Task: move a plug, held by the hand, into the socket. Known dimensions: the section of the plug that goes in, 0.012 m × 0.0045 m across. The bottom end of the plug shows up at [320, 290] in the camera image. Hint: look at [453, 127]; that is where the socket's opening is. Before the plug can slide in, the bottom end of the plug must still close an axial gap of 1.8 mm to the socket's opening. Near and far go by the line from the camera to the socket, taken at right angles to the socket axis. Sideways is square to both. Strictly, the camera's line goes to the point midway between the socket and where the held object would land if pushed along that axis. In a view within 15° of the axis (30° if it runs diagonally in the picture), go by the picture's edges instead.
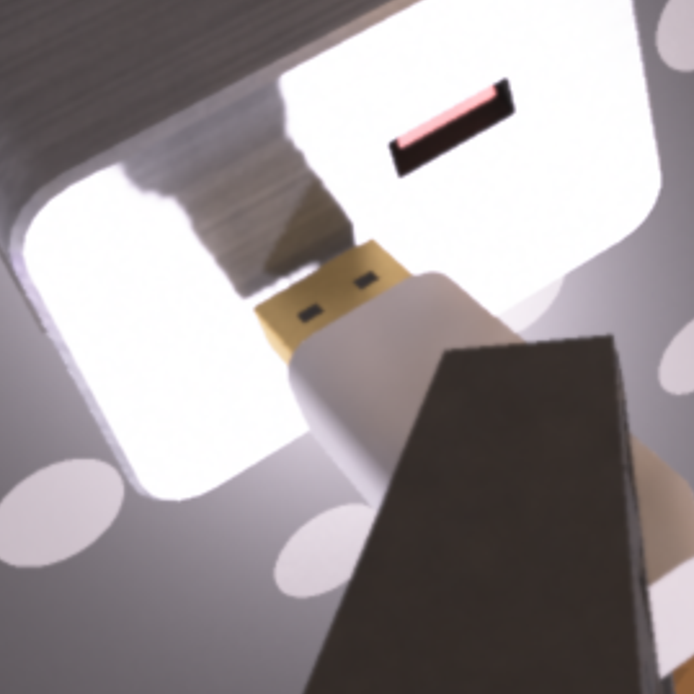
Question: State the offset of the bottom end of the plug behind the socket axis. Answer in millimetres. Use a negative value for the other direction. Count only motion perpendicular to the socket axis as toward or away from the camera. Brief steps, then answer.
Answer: Tip at [320, 290], socket at [453, 127]
Gap along the axis ≈ 1.8 mm
Pushed straight in, it lands at [311, 277]
Its miss has a component of 22.6 px away from the viewer
Scale that way ≈ 7.94 px/mm
Offset = 22.6 / 7.94 = 2.8 mm
Answer: 2.8

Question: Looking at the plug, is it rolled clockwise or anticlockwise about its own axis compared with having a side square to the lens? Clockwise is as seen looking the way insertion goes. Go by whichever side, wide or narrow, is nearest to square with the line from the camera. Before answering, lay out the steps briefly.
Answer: Across its tip, its midline runs from [258, 326] to [381, 255]
Square to the camera, that would run from [268, 341] to [371, 240]
So it's rolled about 17° clockwise
Answer: clockwise

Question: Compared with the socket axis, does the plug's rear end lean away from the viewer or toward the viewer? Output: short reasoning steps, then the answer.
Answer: Tip at [320, 290]
10 mm back along its center line: [368, 340]
If it were straight, that would be at [375, 363]
The difference has a component of 19.1 px toward the viewer
At about 7.94 px/mm, that's 19.1 / 7.94 = 2.4 mm
Its rear end leans asin(2.4 / 10) = 14° that way, so its tip points away from the viewer
Answer: toward

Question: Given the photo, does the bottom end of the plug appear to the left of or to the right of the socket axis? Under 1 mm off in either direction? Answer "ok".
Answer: left
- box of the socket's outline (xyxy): [385, 73, 518, 182]
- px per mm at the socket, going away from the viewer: 8.0
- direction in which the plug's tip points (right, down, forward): [-0.50, -0.26, 0.83]
